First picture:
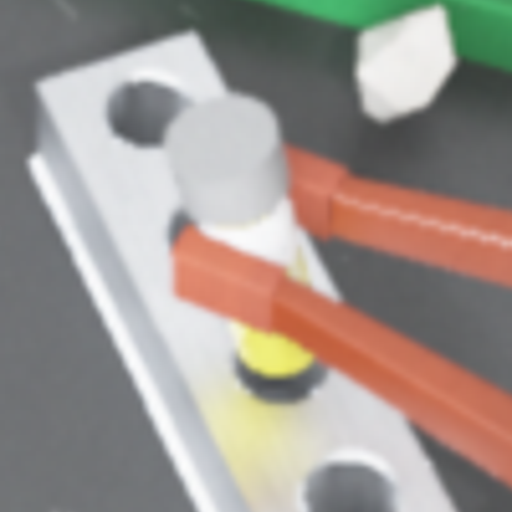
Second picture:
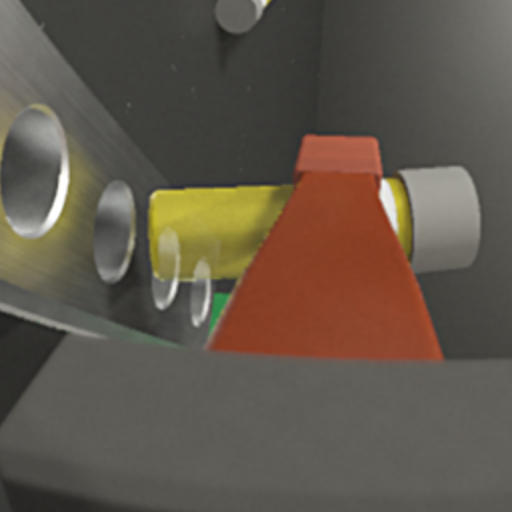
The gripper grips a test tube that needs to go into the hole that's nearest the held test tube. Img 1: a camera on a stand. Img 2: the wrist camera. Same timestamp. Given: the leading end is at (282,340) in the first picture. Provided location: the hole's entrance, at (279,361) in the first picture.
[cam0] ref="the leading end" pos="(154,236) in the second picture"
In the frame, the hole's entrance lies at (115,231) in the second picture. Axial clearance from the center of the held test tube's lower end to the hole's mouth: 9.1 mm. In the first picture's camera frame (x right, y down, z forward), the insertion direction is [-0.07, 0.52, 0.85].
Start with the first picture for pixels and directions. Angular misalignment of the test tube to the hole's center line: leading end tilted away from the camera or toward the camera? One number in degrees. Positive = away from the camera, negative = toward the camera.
-5

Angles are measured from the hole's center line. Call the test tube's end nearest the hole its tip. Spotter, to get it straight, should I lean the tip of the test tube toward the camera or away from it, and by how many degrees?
Away from the camera, 5°

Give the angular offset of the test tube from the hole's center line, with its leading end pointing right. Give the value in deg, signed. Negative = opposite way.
14
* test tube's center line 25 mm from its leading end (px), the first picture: (260,270)
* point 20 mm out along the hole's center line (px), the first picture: (285,314)
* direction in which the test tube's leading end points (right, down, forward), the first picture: [0.17, 0.60, 0.78]
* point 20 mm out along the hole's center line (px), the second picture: (203,240)
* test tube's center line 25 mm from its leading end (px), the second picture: (271,231)
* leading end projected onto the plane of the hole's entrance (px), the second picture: (115,231)
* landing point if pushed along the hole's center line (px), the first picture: (280,362)

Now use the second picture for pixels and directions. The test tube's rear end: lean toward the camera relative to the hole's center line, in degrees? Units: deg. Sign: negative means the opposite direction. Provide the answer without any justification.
-13

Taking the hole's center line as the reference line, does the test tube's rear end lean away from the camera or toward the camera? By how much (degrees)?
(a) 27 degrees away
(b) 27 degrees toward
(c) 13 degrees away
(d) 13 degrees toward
c
